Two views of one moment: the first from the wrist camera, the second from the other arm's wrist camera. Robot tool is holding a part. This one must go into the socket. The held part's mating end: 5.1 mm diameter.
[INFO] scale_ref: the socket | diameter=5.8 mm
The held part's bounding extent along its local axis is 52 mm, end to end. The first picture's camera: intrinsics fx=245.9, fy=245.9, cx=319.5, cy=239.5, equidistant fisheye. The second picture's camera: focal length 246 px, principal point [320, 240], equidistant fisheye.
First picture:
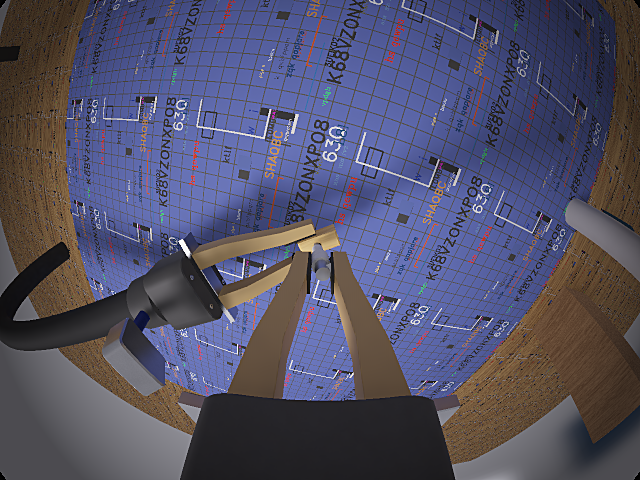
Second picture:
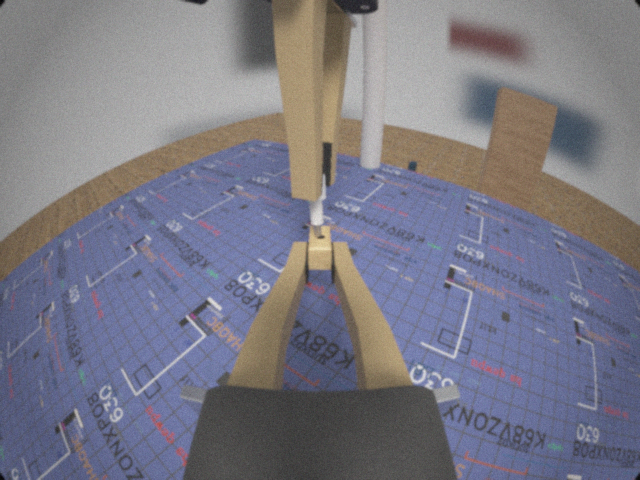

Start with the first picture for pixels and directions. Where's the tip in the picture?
[316, 245]
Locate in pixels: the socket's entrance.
[318, 246]
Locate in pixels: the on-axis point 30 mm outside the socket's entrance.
[320, 263]
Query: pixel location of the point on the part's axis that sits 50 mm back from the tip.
[322, 272]
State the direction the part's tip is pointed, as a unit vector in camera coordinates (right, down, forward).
[-0.09, -0.33, 0.94]
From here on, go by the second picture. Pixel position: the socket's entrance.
[320, 236]
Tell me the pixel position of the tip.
[317, 235]
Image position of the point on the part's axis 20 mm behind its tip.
[316, 206]
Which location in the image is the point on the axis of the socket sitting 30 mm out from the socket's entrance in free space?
[320, 194]
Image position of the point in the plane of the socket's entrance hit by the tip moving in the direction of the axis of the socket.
[317, 237]
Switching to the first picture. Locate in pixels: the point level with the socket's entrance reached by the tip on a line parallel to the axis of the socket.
[316, 244]
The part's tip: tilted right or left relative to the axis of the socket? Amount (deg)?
left, 2°
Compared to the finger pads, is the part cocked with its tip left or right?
left
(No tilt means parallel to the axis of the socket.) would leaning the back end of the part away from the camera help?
yes
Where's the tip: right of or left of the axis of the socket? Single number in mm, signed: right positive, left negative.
-1.1
